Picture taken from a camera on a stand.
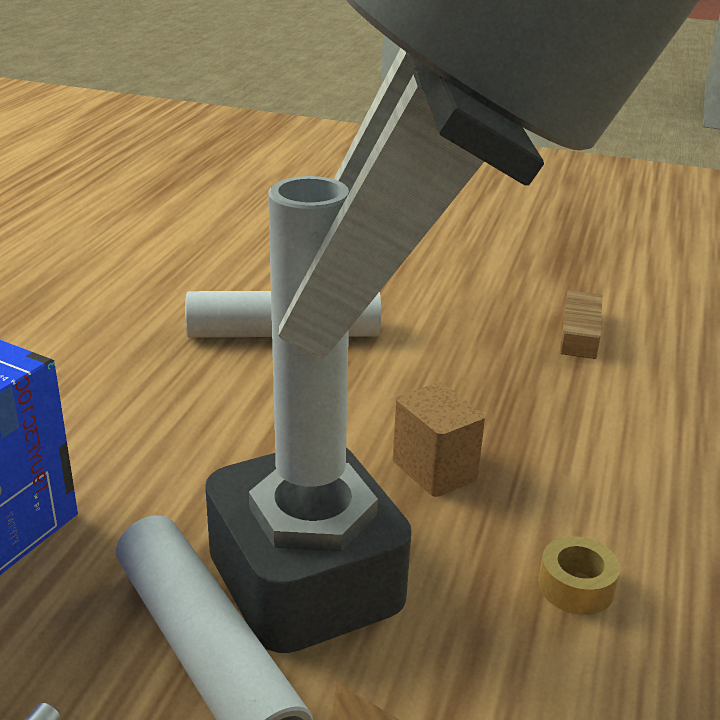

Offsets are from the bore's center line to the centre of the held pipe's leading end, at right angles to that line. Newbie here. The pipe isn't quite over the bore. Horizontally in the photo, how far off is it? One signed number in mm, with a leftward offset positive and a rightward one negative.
+0.7 mm
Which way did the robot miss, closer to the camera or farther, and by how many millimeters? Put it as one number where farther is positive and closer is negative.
+1.0 mm
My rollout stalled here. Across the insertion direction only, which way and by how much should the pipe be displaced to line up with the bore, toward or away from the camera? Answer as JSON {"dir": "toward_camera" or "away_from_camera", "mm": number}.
{"dir": "toward_camera", "mm": 1.0}
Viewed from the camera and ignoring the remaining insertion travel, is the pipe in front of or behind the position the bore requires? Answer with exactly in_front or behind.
behind
